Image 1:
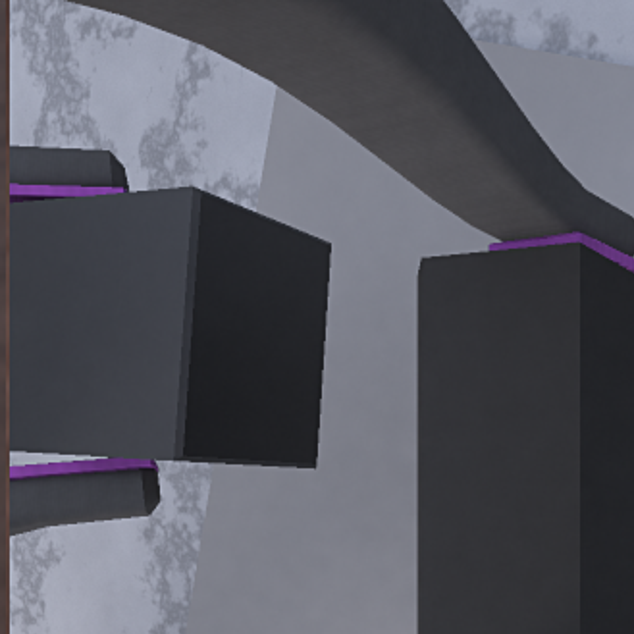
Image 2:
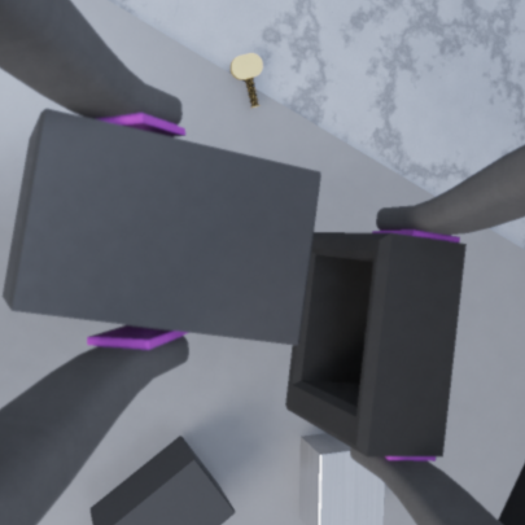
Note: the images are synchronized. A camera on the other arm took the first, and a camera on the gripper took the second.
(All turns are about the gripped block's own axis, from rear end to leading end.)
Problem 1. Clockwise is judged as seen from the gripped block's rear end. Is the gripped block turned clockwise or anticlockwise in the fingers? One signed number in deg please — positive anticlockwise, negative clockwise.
2
